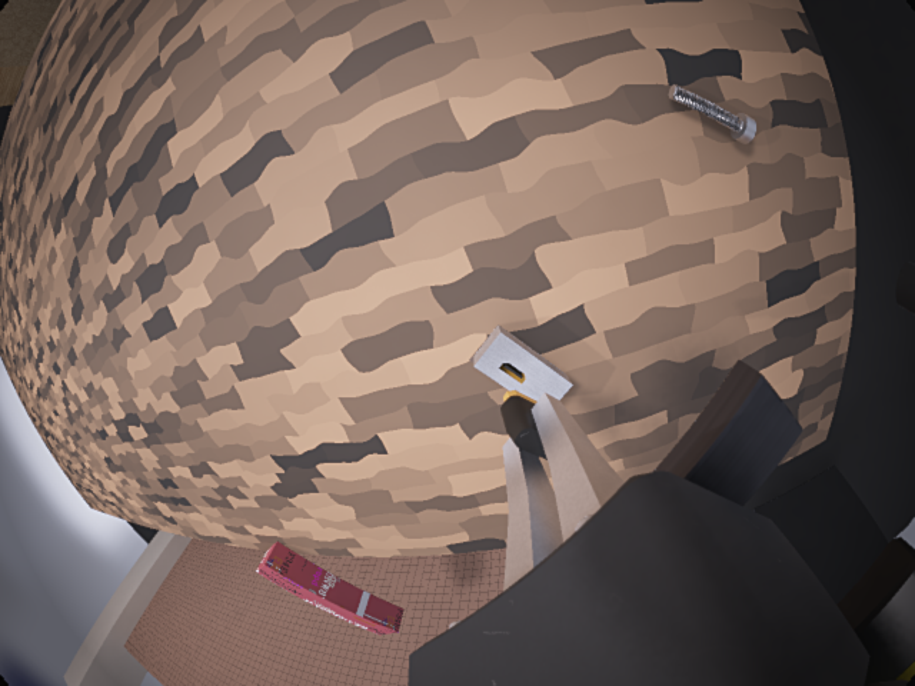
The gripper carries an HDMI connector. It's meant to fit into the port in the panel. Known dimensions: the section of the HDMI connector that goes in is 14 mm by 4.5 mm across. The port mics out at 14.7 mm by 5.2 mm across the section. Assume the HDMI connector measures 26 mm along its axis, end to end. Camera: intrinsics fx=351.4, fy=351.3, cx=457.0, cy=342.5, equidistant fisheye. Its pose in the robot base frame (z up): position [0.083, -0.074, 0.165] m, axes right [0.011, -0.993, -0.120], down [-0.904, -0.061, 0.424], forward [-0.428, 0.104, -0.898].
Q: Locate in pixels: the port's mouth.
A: (513, 372)

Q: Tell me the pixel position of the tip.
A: (522, 400)

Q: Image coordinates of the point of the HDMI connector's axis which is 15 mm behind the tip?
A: (532, 423)

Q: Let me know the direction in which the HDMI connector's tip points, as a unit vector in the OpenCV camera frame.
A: [-0.04, -0.35, 0.93]

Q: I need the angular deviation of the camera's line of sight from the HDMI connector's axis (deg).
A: 33

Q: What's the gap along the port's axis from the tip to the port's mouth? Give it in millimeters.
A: 48.0 mm

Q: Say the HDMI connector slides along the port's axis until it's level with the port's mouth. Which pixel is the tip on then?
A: (508, 353)

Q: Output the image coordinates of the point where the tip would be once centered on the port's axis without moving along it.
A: (528, 423)

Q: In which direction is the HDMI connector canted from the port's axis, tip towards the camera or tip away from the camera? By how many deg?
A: 4° towards

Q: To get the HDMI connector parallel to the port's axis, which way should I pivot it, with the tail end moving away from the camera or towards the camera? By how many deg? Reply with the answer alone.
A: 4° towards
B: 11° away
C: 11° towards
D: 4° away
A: A

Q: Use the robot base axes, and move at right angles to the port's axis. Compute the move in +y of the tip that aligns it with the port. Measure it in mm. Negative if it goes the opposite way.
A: -3.2

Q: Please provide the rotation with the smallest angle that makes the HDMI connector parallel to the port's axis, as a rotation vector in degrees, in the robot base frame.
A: [-4, 3, 1]

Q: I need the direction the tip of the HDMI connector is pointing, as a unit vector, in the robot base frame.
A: [-0.08, 0.16, -0.98]

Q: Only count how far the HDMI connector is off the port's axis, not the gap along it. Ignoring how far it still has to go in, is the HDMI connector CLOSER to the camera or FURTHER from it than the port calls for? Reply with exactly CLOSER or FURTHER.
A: CLOSER

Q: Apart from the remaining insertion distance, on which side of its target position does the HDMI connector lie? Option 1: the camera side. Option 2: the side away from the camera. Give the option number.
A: 1

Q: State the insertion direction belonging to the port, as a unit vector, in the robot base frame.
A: [-0.13, 0.09, -0.99]
